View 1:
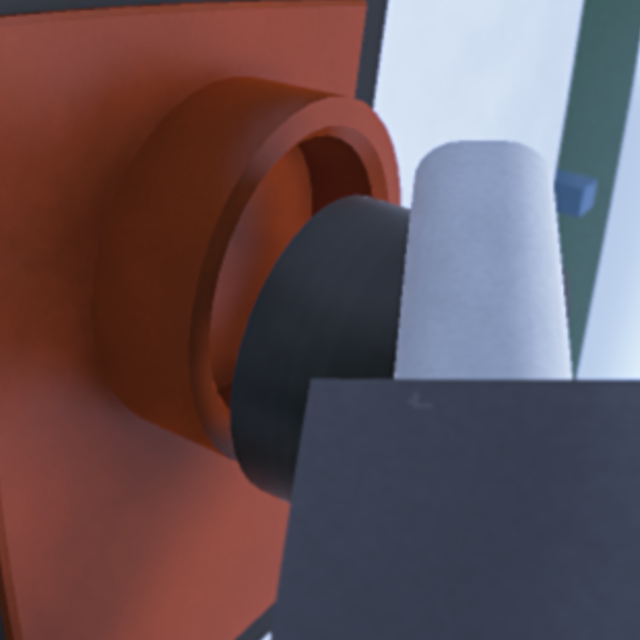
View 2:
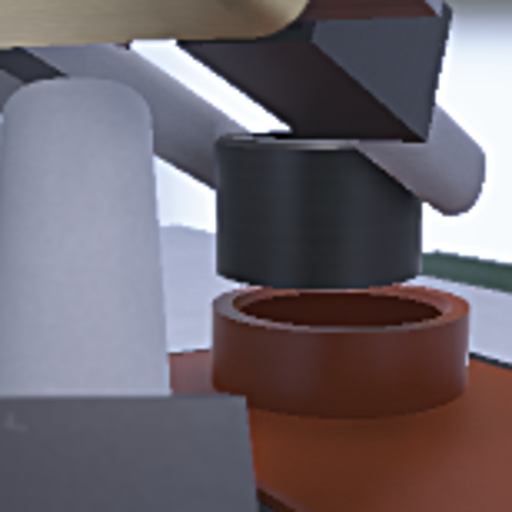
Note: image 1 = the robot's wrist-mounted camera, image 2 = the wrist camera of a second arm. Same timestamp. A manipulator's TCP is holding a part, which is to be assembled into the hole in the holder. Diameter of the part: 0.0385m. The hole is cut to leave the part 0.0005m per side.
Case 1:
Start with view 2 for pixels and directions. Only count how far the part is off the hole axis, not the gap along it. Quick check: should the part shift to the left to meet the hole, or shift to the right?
It should shift to the right.
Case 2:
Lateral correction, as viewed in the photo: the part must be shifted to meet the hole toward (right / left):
Right
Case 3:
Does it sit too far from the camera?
No.
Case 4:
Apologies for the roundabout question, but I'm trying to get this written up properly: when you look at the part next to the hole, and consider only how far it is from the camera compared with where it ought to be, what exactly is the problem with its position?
It's too close to the camera
